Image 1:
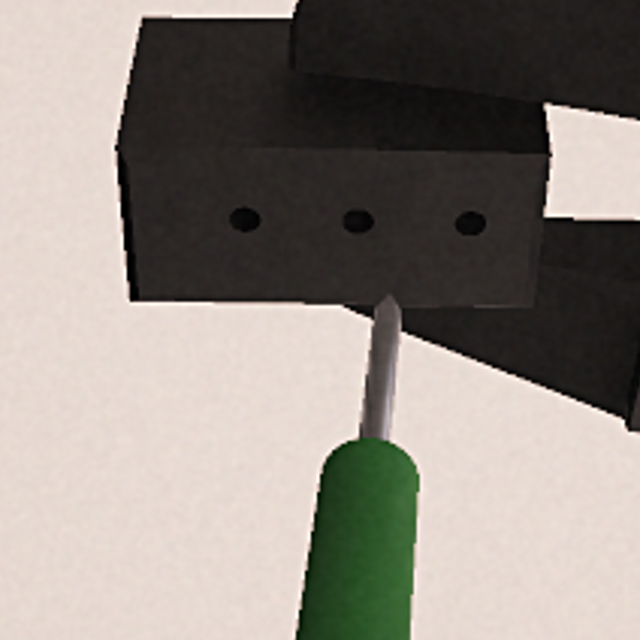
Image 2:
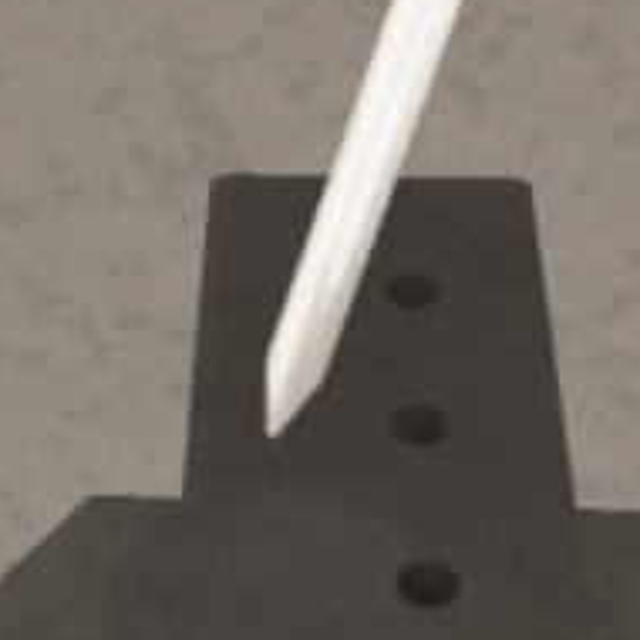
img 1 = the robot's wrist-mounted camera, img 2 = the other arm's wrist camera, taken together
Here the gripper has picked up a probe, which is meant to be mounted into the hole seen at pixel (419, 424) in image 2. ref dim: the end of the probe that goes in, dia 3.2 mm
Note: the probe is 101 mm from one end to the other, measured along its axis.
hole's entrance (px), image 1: (357, 221)
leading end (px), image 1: (389, 296)
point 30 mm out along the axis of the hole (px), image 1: (356, 410)
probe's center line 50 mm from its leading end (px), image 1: (363, 538)
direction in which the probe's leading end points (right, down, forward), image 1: [0.03, -0.46, 0.89]
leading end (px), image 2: (272, 432)
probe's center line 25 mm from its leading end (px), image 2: (403, 64)
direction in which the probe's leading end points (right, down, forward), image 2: [-0.33, 0.83, 0.45]
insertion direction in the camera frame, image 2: [-0.06, 0.84, 0.55]
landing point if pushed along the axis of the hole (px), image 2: (273, 468)
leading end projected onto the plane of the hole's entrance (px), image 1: (389, 279)

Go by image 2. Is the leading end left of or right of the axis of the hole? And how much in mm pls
left, 8.6 mm

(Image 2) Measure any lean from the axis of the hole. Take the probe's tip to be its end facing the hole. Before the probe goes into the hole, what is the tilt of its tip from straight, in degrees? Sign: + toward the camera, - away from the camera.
+4°

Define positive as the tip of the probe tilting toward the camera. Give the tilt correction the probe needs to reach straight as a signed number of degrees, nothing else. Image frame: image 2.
-4

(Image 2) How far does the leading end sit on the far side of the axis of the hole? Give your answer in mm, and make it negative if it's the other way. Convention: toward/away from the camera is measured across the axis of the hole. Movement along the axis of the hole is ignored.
-4.0

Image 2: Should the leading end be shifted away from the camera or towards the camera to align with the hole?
away

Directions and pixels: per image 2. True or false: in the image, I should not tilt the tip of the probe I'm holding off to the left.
True

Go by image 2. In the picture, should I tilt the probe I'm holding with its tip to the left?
No
